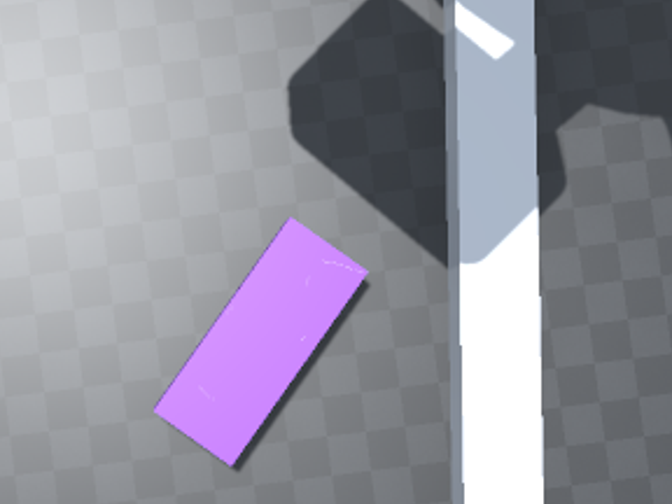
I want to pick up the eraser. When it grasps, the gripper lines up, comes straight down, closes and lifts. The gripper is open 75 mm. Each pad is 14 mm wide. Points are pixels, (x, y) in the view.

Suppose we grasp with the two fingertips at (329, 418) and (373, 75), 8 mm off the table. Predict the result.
A finger catches its edge, and pushes it aside.
